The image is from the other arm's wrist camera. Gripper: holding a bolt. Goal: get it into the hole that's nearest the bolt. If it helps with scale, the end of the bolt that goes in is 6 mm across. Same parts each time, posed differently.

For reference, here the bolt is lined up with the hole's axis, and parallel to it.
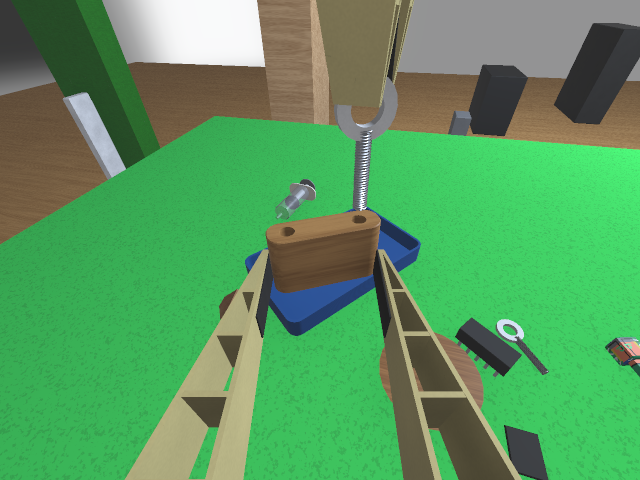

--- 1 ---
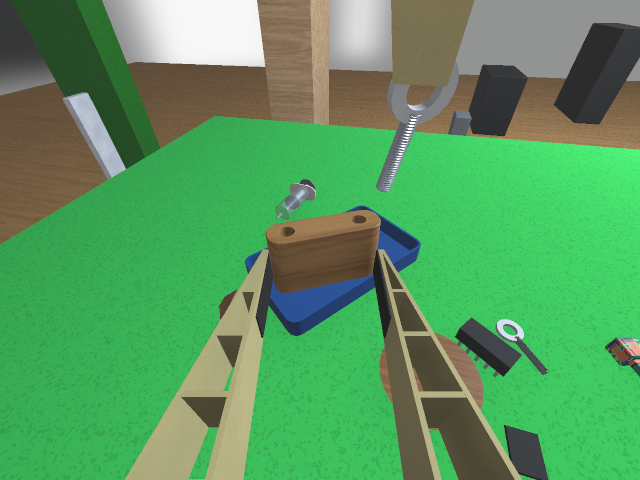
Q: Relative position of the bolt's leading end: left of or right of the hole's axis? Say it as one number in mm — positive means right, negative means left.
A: 9
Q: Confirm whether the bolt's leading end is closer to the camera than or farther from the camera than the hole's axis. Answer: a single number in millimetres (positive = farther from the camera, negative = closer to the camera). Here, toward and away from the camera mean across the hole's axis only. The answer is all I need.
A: 4

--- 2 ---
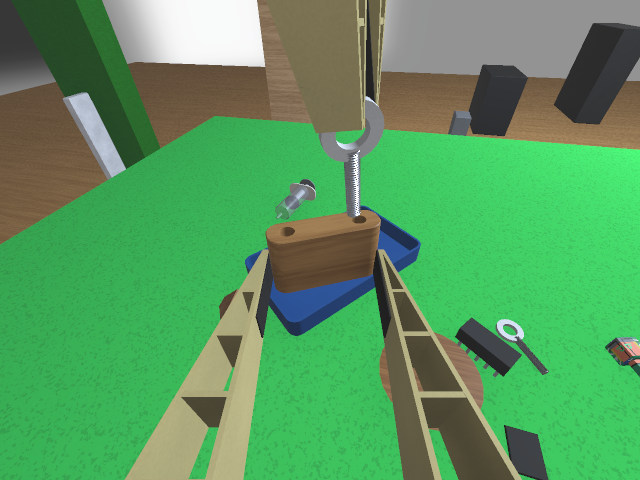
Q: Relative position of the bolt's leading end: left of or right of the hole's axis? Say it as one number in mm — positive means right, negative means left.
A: -2
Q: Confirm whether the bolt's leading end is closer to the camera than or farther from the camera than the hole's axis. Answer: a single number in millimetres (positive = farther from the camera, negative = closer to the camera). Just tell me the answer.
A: 1

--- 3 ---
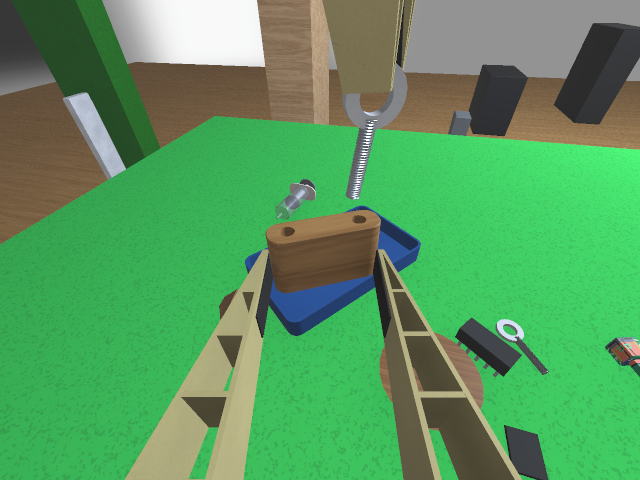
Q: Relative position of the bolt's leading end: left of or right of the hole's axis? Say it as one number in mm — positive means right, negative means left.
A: -3
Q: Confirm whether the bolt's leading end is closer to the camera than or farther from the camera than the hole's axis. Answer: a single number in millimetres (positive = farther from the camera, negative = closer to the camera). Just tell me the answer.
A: 2
